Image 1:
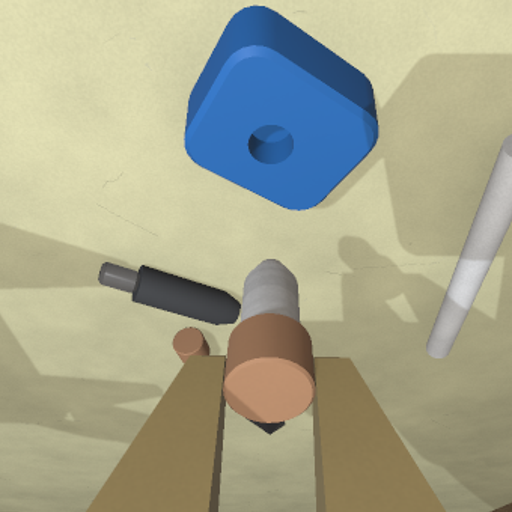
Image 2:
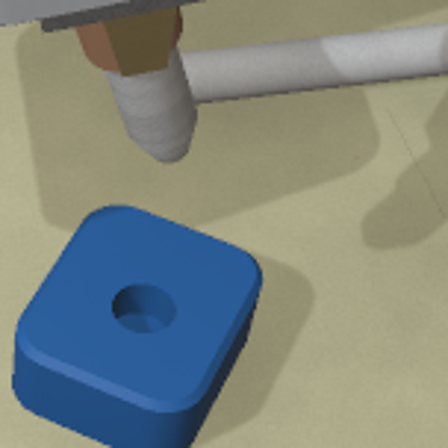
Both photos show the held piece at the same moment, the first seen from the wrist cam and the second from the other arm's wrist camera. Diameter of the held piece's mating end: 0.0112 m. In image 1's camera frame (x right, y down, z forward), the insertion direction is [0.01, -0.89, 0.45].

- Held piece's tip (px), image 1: (271, 270)
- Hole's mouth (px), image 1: (270, 145)
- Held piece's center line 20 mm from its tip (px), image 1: (270, 328)
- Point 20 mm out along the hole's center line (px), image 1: (270, 204)
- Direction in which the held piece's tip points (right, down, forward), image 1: [0.02, -0.68, 0.73]
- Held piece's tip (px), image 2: (171, 149)
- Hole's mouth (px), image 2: (144, 308)
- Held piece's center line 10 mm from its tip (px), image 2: (157, 106)
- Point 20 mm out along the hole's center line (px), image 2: (157, 232)
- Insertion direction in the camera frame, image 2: [-0.03, 0.59, 0.81]
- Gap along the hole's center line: 39 mm
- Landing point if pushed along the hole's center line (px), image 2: (144, 308)
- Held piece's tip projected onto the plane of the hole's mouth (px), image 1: (271, 145)
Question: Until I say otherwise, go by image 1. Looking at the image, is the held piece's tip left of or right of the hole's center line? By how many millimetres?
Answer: 0 mm
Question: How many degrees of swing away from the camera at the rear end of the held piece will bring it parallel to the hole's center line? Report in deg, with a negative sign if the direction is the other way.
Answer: 20
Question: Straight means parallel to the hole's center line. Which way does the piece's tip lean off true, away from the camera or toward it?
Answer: Away
